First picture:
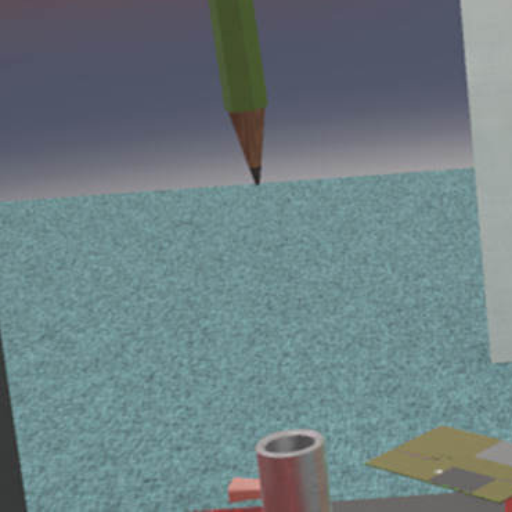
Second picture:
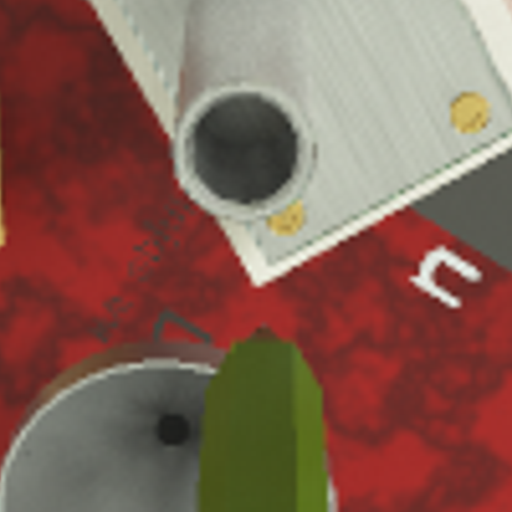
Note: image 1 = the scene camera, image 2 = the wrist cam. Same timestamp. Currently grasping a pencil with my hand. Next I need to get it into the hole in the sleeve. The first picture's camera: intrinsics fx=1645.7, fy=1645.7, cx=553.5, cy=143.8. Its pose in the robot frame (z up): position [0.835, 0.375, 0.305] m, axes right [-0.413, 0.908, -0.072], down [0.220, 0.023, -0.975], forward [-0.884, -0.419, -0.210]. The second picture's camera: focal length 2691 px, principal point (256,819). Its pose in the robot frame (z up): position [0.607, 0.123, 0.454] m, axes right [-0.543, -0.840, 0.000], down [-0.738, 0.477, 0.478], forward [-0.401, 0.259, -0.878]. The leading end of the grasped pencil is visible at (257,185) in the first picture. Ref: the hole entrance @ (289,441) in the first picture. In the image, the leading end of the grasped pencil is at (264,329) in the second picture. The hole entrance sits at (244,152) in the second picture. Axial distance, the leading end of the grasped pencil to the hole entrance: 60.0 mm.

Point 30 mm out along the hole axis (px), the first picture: (275,316)
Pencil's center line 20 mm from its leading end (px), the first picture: (244,97)
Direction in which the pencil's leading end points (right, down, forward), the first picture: [0.10, 0.97, 0.23]
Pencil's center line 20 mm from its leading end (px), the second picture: (263,398)
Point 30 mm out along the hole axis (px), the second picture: (243,231)
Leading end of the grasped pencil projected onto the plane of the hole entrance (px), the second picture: (262,152)
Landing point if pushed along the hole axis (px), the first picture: (286,439)
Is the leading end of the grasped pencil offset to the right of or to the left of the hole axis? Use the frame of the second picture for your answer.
Right
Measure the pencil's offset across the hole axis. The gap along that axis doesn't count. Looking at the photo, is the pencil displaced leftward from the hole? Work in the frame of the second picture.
No
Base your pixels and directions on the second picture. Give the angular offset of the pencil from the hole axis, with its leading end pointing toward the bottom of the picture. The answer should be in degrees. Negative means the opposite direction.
2
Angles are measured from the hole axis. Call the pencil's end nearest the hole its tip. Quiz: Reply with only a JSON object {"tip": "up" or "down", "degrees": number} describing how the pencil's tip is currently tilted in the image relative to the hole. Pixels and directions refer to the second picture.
{"tip": "down", "degrees": 2}
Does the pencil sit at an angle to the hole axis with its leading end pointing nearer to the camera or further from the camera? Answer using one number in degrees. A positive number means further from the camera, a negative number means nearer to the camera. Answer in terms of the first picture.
1
